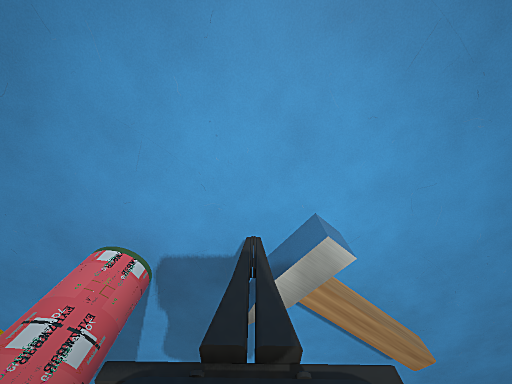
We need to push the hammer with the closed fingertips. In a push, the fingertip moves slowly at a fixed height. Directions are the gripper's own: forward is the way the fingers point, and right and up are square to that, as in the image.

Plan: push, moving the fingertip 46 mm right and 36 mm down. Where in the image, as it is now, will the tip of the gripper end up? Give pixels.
(308, 277)

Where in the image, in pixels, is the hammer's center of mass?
(299, 275)

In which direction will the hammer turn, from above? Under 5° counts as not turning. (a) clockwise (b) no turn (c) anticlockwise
b

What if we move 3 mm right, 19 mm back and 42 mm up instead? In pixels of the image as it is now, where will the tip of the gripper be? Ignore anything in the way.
(258, 202)

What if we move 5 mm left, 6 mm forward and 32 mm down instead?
(246, 265)
